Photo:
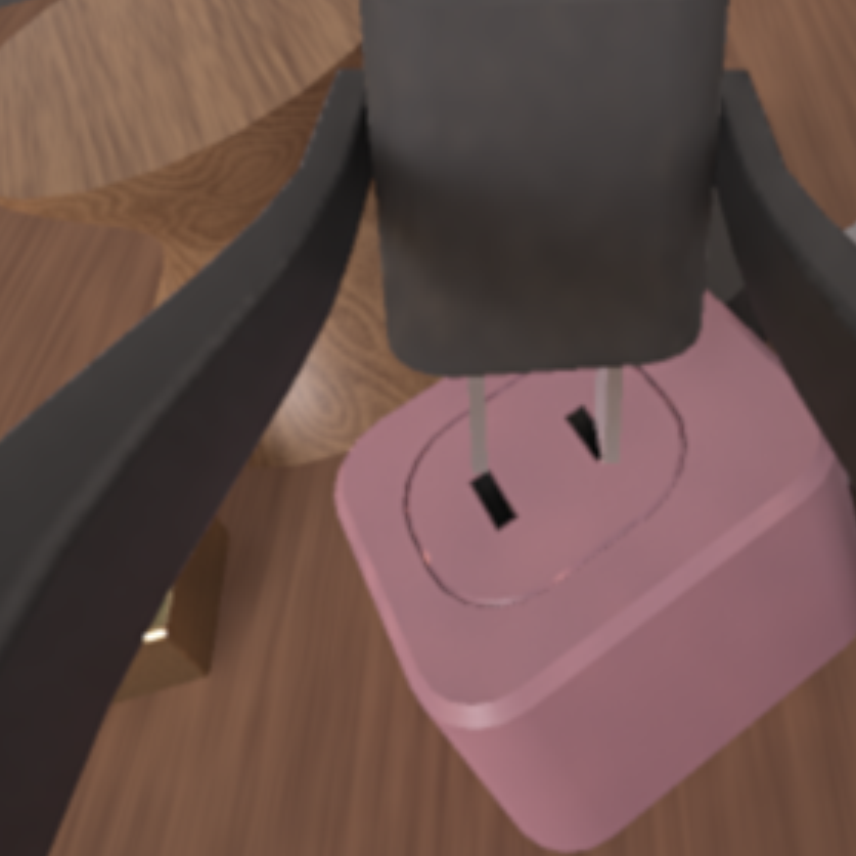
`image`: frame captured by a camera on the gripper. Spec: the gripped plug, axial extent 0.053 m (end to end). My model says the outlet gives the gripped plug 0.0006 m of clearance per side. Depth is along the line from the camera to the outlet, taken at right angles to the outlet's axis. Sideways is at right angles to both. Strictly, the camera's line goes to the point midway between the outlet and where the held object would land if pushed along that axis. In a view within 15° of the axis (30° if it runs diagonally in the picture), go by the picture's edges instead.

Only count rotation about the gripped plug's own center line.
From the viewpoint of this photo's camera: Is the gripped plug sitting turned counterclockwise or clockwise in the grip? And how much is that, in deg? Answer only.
5° counterclockwise
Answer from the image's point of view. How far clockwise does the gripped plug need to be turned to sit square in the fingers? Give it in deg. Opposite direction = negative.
5
